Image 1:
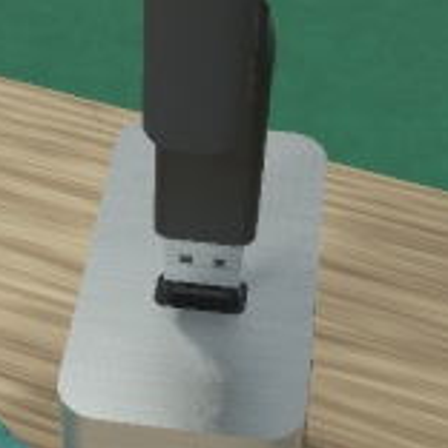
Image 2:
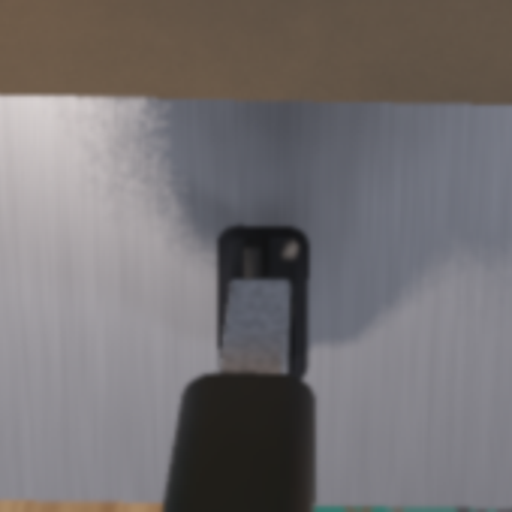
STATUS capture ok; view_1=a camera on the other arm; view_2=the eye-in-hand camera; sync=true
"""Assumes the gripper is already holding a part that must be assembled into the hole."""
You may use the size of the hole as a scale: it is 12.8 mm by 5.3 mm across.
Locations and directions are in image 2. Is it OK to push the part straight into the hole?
Yes. It's lined up and straight, so guide it straight in.
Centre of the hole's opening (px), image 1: (201, 293)
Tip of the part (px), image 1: (203, 274)
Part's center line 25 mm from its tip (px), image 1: (210, 161)
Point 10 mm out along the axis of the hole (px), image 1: (203, 252)
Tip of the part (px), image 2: (260, 345)
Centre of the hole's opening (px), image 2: (263, 306)
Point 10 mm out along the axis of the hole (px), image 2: (253, 393)
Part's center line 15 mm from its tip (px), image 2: (245, 497)
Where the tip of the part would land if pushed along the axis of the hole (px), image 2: (264, 304)
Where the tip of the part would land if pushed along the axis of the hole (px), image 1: (201, 294)
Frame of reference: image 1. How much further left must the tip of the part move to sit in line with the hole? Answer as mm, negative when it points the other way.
0.1
